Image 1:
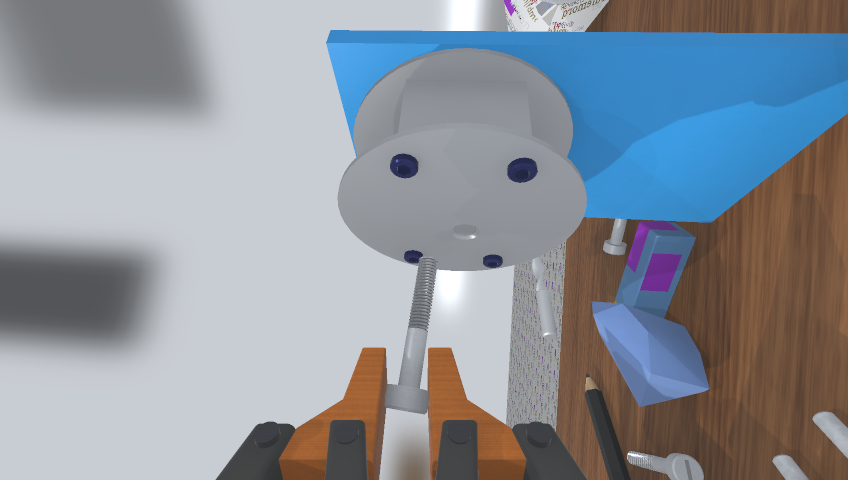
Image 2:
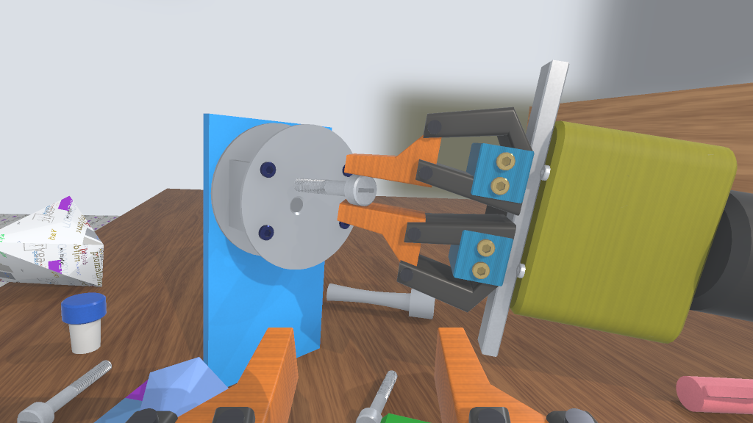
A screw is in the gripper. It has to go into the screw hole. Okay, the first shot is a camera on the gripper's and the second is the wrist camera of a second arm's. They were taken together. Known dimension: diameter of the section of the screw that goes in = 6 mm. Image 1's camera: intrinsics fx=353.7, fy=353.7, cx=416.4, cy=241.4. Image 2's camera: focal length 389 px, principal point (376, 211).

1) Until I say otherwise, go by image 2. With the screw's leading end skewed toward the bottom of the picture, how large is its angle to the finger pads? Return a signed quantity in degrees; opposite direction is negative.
9

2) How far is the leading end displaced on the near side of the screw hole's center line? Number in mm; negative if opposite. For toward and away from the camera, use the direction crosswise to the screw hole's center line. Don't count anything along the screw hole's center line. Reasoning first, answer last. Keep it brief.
Image 2: leading end at (299, 184), screw hole at (297, 205)
Image 1: leading end at (428, 259), screw hole at (464, 232)
Let g be the gap along the axis, d the offset away from image 2's camera, and s the offset downward in image 2
s ≈ -9.1 mm
In image 2 it looks -1.8 mm out along the axis: 0.61 g + 0.79 d + 0.03 s = -1.8
In image 1 it looks 8.7 mm out along the axis: 0.85 g - 0.5 d + 0.16 s = 8.7
Solving: g = 7.4 mm, d = -7.7 mm
So: 7.7

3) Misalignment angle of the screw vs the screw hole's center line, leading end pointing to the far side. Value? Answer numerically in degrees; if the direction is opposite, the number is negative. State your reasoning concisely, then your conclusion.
If it were straight, the screw would be seen about 37° from end-on
It's seen about 33° from end-on
Its back end leans 37 - 33 = 4° to the near side, so its leading end points to the far side
So: 4

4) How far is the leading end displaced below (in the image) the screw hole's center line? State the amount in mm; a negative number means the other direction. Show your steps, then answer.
Leading end at (299, 184), screw hole at (297, 205)
Gap along the axis ≈ 7.4 mm
Pushed straight in, it lands at (289, 182)
Its miss has a component of 20.1 px toward the top of the picture
Scale that way ≈ 2.21 px/mm
Offset = 20.1 / 2.21 = 9.1 mm
So: -9.1

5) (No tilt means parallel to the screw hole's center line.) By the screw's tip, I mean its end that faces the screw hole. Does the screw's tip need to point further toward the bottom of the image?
No

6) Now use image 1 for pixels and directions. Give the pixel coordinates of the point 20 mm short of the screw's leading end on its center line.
(418, 323)

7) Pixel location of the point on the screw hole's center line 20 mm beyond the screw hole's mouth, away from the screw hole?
(463, 293)

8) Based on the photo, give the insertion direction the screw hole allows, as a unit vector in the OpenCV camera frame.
[0.08, -0.87, 0.49]

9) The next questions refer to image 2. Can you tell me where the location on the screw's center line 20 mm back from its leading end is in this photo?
(327, 187)

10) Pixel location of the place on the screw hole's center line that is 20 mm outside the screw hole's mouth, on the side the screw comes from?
(326, 212)

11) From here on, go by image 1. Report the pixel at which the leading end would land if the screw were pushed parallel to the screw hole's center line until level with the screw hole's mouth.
(430, 239)

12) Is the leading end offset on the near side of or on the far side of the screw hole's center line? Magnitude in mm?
Far side, 5.2 mm

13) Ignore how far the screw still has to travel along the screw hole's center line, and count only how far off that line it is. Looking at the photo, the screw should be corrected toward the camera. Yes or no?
Yes

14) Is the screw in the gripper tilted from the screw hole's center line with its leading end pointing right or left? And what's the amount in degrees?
Right, 4°

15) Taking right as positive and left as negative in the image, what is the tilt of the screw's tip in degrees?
4°
